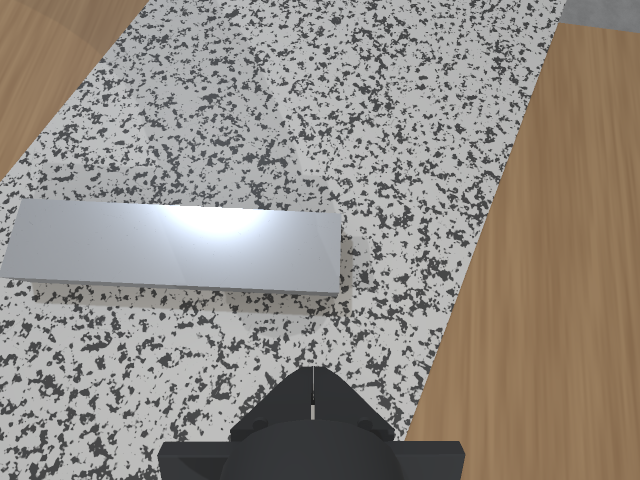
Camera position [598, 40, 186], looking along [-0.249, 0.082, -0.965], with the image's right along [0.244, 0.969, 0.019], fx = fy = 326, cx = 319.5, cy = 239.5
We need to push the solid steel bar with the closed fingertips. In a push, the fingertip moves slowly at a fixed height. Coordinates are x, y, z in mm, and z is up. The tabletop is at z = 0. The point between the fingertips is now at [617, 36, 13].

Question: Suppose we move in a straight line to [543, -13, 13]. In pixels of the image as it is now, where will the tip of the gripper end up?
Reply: [193, 250]

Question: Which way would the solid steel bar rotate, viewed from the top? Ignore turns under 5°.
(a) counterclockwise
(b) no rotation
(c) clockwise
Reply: a
